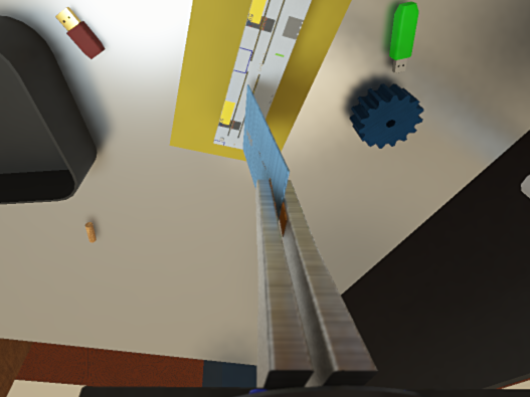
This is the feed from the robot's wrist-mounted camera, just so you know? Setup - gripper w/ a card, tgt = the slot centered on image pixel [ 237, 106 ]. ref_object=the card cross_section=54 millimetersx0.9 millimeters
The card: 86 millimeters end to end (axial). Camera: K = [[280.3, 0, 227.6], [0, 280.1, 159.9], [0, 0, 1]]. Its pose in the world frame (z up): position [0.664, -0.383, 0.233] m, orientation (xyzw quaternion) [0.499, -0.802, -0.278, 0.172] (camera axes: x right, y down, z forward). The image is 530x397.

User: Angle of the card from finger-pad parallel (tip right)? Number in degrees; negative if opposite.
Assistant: -9.0

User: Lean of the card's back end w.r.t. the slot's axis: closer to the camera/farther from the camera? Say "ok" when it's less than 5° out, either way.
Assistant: ok

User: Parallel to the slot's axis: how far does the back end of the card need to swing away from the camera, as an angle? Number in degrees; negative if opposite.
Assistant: -3.3

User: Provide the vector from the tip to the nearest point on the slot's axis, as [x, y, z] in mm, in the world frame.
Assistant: [7.4, 2.8, 0.0]

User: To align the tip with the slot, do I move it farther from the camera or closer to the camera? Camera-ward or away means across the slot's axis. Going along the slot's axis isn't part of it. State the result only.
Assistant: Closer

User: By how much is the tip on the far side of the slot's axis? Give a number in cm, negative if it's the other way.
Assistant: 0.59

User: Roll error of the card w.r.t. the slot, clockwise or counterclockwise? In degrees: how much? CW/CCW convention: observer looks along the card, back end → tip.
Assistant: Counterclockwise, 13.4°

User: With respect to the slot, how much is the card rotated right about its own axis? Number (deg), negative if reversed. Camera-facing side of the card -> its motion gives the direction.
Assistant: -13.4

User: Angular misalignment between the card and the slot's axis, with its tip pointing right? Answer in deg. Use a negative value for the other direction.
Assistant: -8.7
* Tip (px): (245, 119)
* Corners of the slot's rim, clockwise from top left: (246, 72), (248, 72), (229, 135), (227, 134)
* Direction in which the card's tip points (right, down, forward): [-0.15, -0.64, 0.75]
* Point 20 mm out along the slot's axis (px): (237, 119)
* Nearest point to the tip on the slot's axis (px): (237, 112)
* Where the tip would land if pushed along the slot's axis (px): (244, 112)
